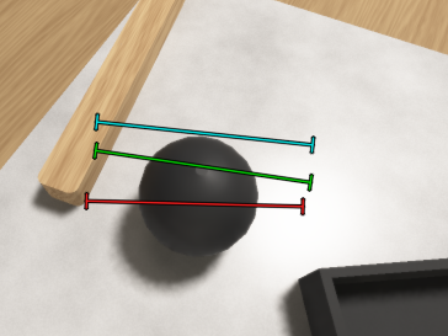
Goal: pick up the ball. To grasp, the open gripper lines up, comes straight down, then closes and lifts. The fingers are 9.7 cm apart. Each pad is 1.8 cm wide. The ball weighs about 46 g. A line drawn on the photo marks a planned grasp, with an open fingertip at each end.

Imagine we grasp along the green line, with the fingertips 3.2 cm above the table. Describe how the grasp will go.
It's held firmly, and lifts cleanly.
